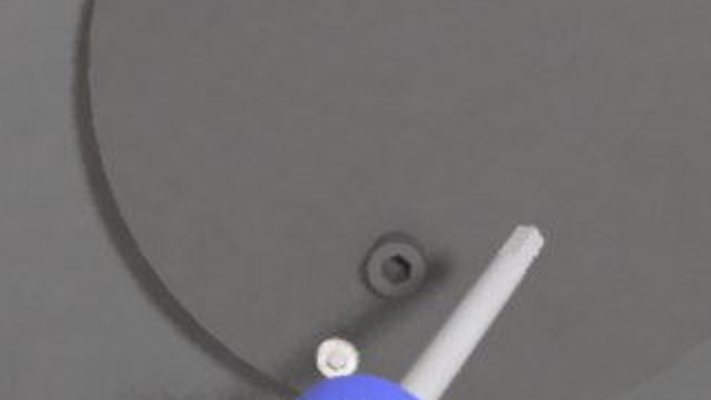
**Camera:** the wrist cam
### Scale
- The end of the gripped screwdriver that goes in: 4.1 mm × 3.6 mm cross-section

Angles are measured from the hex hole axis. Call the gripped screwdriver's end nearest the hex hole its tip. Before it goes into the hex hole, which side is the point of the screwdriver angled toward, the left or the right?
It's angled toward the right.

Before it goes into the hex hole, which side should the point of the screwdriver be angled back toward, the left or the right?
It should be angled back toward the left.

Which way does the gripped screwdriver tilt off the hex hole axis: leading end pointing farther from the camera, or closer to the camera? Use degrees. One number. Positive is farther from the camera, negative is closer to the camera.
-2

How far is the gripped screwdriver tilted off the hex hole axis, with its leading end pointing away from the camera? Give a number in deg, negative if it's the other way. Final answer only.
-2

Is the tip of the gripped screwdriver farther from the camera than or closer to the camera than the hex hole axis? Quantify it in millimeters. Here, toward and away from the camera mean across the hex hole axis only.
closer, 14 mm

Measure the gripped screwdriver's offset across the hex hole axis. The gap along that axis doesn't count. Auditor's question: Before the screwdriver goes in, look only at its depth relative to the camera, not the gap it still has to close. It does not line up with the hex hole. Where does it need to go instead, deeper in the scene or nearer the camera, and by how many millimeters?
Deeper in the scene, 14 mm

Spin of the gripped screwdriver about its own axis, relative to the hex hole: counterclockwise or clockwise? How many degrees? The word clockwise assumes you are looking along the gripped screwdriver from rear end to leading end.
clockwise, 20°

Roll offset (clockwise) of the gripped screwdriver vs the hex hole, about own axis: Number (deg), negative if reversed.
20

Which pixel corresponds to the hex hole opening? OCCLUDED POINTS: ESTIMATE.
[396, 269]

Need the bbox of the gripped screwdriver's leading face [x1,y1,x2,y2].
[512, 225, 543, 253]

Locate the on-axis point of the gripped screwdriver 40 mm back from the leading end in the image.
[427, 379]

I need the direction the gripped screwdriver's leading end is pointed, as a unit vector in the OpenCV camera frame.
[0.35, -0.26, 0.90]

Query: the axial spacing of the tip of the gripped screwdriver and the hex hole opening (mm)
29 mm

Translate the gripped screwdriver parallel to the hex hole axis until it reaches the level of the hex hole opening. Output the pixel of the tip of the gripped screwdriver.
[518, 171]
